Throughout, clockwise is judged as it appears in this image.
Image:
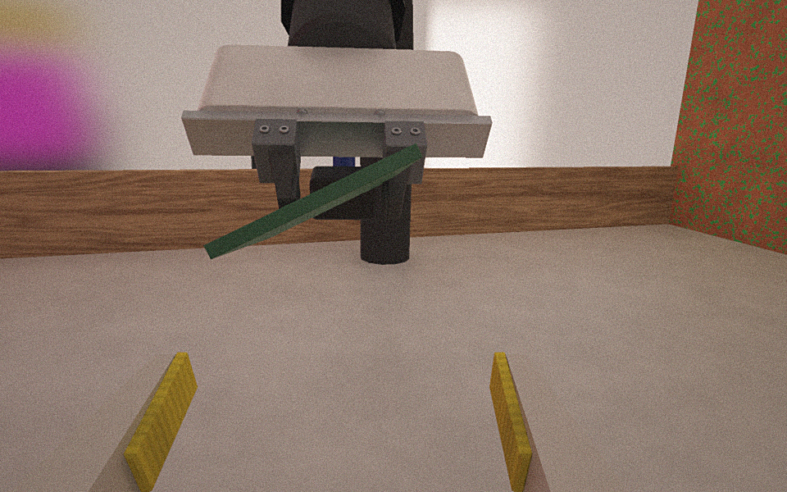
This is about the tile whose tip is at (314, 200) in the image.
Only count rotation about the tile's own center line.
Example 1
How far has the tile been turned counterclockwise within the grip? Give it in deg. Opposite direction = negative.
26
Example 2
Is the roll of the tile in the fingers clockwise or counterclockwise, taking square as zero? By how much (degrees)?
26° counterclockwise
